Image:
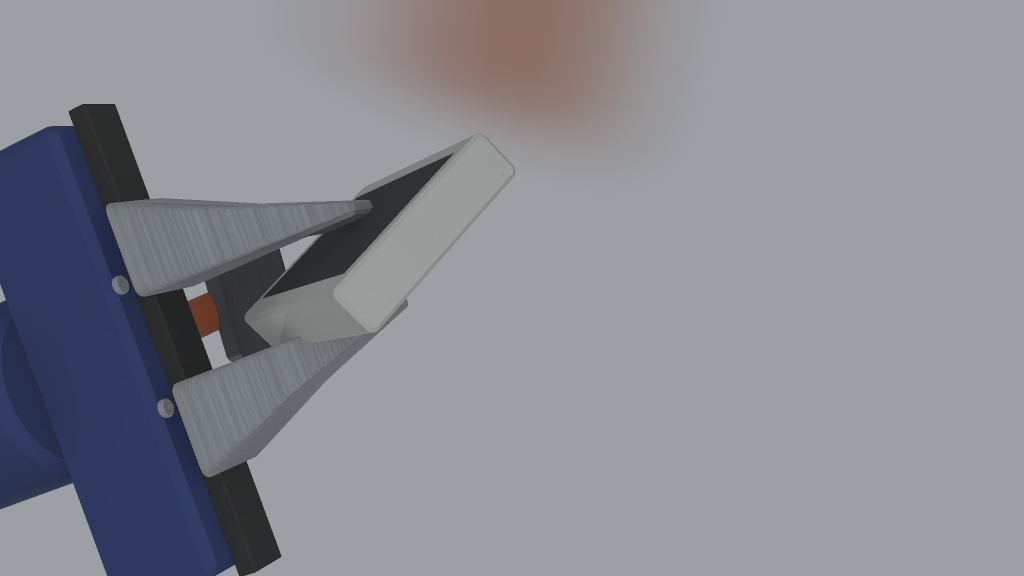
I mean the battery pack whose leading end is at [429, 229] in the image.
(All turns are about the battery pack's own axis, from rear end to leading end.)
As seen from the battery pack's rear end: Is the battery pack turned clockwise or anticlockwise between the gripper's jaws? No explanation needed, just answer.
clockwise
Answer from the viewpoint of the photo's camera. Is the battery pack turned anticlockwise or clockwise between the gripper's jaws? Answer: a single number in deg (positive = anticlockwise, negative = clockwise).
+28
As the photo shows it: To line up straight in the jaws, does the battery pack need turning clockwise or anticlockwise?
clockwise
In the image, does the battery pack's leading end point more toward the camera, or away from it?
toward
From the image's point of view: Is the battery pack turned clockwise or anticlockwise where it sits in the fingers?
anticlockwise
